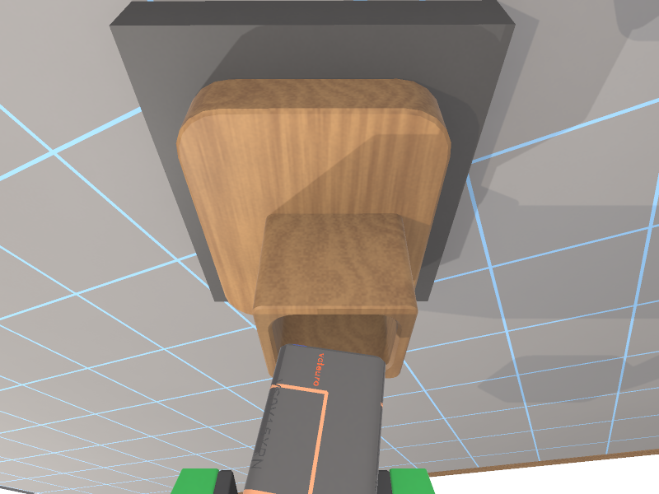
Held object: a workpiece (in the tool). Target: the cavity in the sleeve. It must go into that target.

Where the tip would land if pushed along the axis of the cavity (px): (332, 333)
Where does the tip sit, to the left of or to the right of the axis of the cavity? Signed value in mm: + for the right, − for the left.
-0.5
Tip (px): (332, 371)
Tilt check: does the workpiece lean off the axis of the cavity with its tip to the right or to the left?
Right
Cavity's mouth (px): (334, 348)
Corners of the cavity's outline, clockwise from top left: (268, 316), (401, 316), (387, 373), (280, 373)
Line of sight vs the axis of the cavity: 62°
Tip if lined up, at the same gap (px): (334, 384)
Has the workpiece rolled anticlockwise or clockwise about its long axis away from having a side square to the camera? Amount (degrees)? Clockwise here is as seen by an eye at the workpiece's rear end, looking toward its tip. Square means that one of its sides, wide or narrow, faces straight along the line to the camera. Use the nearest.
Anticlockwise, 4°
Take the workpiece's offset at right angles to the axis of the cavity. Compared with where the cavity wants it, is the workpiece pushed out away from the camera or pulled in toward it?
Pulled in
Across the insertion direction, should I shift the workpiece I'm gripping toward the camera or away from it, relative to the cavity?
I should shift it away from the camera.
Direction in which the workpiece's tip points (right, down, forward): [0.15, -0.75, 0.65]
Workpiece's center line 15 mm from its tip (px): (319, 455)
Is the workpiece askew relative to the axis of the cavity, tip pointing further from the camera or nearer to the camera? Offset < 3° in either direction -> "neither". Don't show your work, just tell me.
neither
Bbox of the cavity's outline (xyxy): [268, 316, 401, 373]
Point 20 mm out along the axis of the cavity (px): (335, 447)
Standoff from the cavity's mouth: 8.1 mm
